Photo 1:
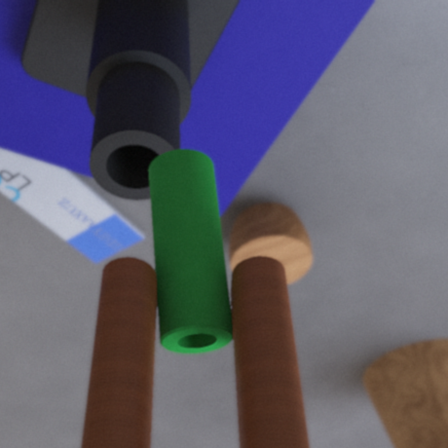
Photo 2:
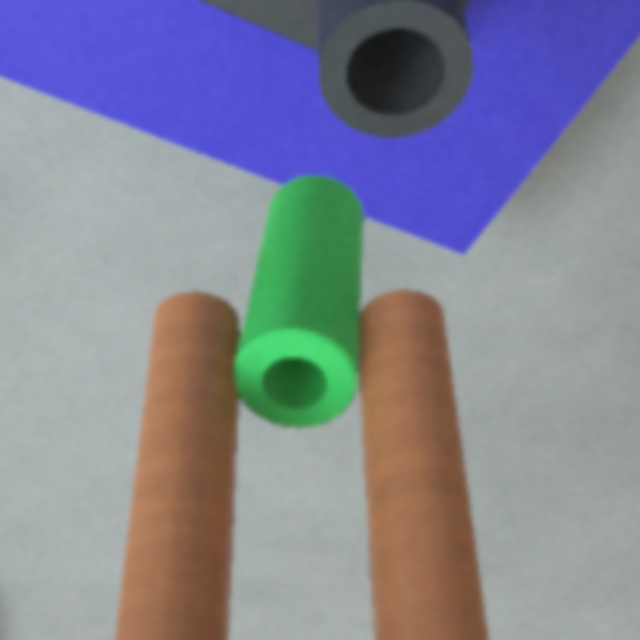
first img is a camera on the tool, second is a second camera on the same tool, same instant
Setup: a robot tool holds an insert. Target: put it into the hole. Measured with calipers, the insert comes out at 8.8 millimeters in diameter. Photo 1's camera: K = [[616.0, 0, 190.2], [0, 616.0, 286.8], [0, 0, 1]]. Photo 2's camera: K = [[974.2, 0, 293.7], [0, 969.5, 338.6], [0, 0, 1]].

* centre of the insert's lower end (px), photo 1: (181, 169)
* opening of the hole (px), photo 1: (135, 167)
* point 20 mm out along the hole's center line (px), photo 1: (130, 266)
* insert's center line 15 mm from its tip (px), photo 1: (190, 268)
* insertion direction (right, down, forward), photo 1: [-0.02, -0.79, 0.61]
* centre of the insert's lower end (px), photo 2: (315, 218)
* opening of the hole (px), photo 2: (395, 73)
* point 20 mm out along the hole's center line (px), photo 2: (410, 210)
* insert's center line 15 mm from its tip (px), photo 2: (304, 308)
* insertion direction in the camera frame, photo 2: [0.02, -0.72, 0.69]
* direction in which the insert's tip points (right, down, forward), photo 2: [0.08, -0.57, 0.82]
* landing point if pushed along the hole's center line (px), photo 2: (315, 151)
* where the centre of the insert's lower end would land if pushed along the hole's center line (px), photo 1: (180, 120)
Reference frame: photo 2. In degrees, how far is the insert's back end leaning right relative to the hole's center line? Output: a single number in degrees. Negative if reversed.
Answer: -3
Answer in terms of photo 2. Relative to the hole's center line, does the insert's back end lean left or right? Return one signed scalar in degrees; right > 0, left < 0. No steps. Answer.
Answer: -3
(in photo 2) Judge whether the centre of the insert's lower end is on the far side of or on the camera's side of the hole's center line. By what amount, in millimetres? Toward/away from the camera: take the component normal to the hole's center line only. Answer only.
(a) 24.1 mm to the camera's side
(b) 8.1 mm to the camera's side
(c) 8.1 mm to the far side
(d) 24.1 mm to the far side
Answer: c
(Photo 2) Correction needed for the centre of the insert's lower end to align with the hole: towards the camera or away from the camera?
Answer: towards
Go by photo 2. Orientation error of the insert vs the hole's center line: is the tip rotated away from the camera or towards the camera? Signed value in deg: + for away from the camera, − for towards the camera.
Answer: 12
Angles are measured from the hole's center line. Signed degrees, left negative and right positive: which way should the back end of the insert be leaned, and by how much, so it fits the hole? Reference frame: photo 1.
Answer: -4°
